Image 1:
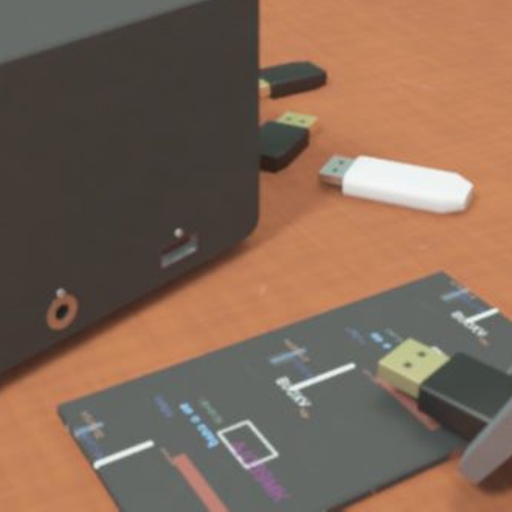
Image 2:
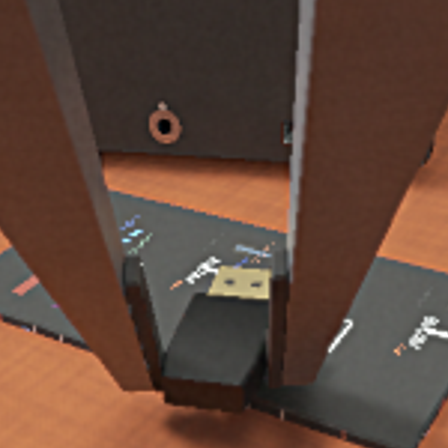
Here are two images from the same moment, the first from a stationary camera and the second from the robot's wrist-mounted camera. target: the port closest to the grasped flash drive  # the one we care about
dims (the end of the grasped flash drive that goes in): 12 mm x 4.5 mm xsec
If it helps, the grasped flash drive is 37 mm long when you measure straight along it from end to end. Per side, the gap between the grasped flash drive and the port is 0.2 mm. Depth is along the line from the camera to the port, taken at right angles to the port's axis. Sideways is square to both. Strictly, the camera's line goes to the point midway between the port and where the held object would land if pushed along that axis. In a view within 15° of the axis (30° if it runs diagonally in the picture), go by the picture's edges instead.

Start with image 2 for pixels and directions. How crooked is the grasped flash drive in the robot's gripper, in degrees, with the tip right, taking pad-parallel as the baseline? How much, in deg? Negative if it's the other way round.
14

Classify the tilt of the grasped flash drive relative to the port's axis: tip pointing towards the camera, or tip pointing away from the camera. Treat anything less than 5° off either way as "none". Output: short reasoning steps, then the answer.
Tip at [249, 277]
30 mm back along its center line: [212, 368]
If it were straight, that would be at [212, 368]
The difference has a component of 0.0 px away from the camera
At about 4.36 px/mm, that's 0.0 / 4.36 = 0.0 mm
Its back end leans asin(0.0 / 30) = 0° that way
Answer: none
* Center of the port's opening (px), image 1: [179, 250]
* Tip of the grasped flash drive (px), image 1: [393, 357]
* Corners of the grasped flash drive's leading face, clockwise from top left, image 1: [377, 361], [409, 337], [408, 353], [376, 378]
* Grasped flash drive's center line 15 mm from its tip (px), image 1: [449, 385]
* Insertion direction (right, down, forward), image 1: [-0.76, -0.29, 0.59]
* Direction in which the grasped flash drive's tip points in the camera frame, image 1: [-0.76, -0.29, 0.59]
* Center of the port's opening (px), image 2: [307, 134]
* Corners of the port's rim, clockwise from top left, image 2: [283, 123], [331, 125], [330, 145], [283, 142]
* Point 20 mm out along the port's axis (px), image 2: [293, 168]
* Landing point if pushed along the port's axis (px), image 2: [307, 134]
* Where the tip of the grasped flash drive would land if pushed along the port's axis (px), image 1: [179, 250]
